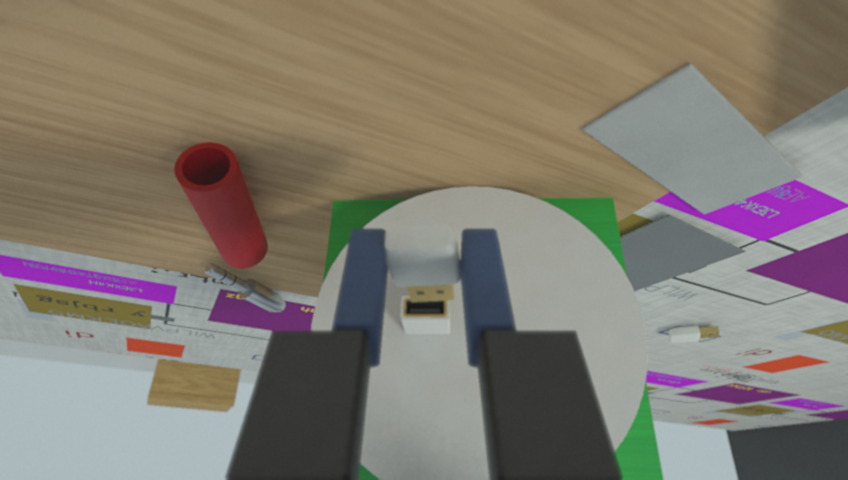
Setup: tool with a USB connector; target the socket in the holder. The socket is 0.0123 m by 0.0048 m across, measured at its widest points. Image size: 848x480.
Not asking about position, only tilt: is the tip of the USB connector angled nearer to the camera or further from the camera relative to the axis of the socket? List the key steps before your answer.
Tip at (432, 293)
30 mm back along its center line: (417, 237)
If it were straight, that would be at (427, 244)
The difference has a component of 8.8 px further from the camera
At about 3.91 px/mm, that's 8.8 / 3.91 = 2.3 mm
Its back end leans asin(2.3 / 30) = 4° that way, so its tip points nearer to the camera
So: Nearer

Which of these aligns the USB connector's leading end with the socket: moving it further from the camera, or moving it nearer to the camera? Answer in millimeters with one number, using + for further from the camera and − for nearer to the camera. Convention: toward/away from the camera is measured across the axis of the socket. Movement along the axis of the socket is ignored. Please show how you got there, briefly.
Tip at (432, 293), socket at (425, 307)
Gap along the axis ≈ 20.7 mm
Pushed straight in, it lands at (435, 318)
Its miss has a component of 12.1 px nearer to the camera
Scale that way ≈ 3.01 px/mm
Offset = 12.1 / 3.01 = 4.0 mm
So: 4.0

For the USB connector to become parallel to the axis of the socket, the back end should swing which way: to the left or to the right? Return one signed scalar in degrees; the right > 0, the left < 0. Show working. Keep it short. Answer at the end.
Tip at (432, 293)
30 mm back along its center line: (417, 237)
If it were straight, that would be at (427, 244)
The difference has a component of 8.4 px to the left
At about 4.43 px/mm, that's 8.4 / 4.43 = 1.9 mm
Its back end leans asin(1.9 / 30) = 4° that way, so its tip points to the right
So: 4
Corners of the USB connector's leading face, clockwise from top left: (411, 287), (454, 285), (454, 300), (411, 302)
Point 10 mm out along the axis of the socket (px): (423, 296)
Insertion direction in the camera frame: [0.06, 0.47, 0.88]
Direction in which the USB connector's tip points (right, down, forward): [0.13, 0.52, 0.84]
